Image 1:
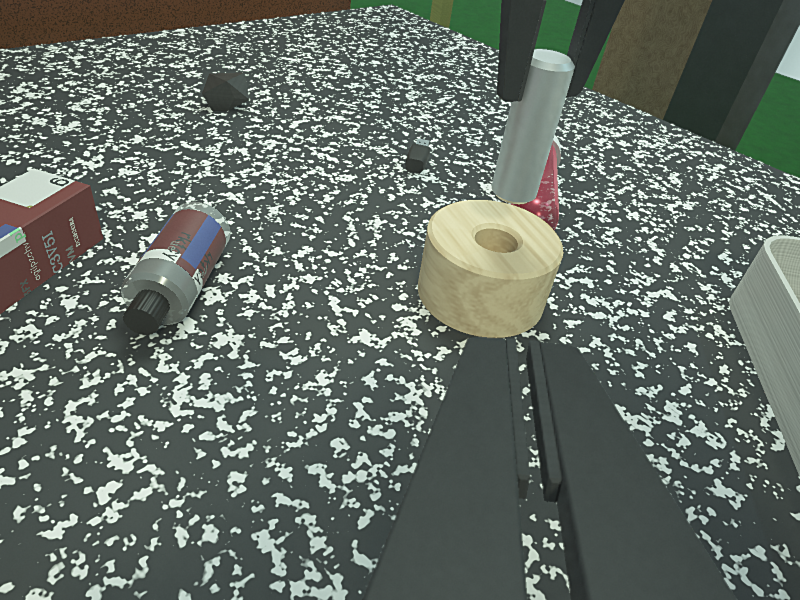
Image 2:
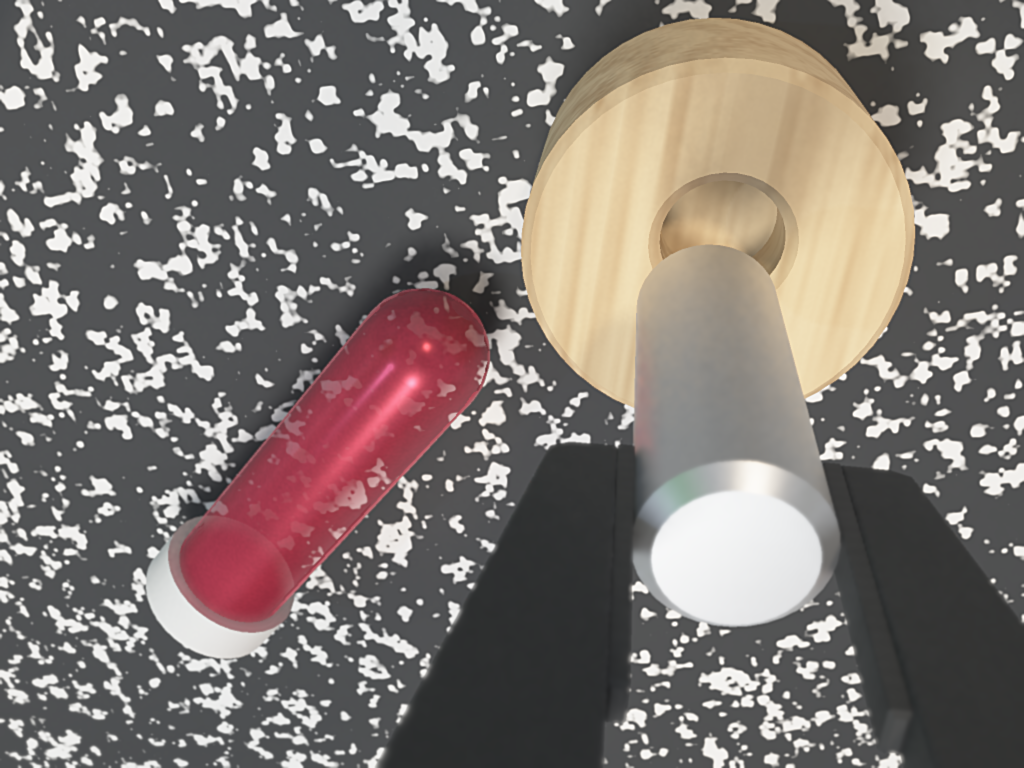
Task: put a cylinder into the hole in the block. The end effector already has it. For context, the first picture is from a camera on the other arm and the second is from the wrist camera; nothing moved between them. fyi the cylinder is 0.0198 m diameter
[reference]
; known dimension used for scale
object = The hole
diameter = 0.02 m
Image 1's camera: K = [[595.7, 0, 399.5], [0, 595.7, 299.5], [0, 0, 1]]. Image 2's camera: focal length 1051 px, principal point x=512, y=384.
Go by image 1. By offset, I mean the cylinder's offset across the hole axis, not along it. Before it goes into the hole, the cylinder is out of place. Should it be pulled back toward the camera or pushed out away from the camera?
Pulled back
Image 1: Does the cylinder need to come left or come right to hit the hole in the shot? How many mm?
Left, 1.8 mm
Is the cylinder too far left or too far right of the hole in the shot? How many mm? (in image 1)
Right, 1.8 mm
